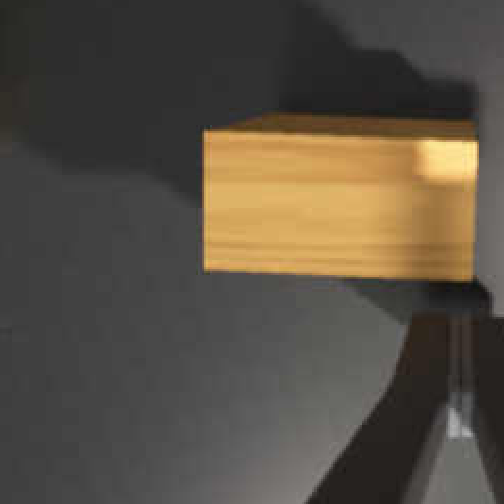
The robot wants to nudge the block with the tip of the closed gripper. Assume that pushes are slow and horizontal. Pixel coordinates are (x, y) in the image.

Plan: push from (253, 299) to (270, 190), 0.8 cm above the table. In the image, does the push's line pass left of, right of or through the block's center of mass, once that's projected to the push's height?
Left of it

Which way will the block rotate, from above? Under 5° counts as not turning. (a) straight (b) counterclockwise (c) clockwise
c
